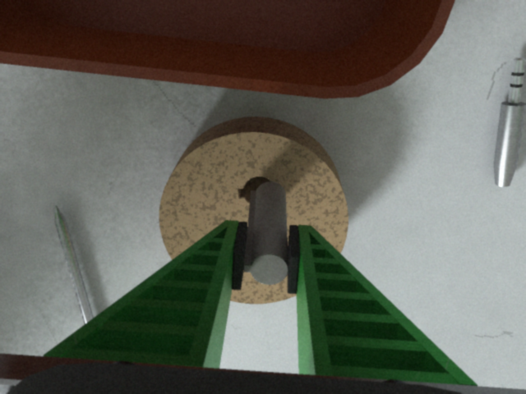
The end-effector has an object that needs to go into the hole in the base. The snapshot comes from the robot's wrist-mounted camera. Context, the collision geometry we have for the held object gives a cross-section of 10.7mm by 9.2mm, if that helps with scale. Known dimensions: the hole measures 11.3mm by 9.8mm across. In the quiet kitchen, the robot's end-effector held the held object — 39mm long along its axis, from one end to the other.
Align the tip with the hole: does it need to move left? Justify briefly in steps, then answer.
Tip at (270, 194), hole at (259, 191)
Gap along the axis ≈ 2.9 mm
Pushed straight in, it lands at (270, 191)
Its miss has a component of 11.5 px right
Scale that way ≈ 3.24 px/mm
Offset = 11.5 / 3.24 = 3.5 mm
=> yes
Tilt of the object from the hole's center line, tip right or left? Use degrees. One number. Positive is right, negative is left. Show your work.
Tip at (270, 194)
30 mm back along its center line: (269, 249)
If it were straight, that would be at (268, 239)
The difference has a component of 1.8 px right
At about 3.96 px/mm, that's 1.8 / 3.96 = 0.5 mm
Its rear end leans asin(0.5 / 30) = 1° that way, so its tip points left
=> -1
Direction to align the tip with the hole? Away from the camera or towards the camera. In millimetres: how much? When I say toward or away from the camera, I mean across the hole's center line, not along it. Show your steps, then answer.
Tip at (270, 194), hole at (259, 191)
Gap along the axis ≈ 2.9 mm
Pushed straight in, it lands at (270, 191)
Its miss has a component of 1.0 px towards the camera
Scale that way ≈ 3.0 px/mm
Offset = 1.0 / 3.0 = 0.3 mm
=> 0.3 mm away
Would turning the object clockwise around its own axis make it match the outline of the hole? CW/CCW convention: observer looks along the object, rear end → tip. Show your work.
Across its tip, its midline runs from (253, 193) to (288, 195)
Matched to the hole, that would run from (253, 196) to (288, 193)
So it's rolled about 9° clockwise
=> no
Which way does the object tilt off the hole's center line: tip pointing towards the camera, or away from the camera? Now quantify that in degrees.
6 deg towards
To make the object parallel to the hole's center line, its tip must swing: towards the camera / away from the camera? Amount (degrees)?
6 deg away
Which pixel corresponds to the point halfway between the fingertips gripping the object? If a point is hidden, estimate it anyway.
(267, 240)
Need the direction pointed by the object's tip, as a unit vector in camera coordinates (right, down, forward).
[0.02, -0.48, 0.88]
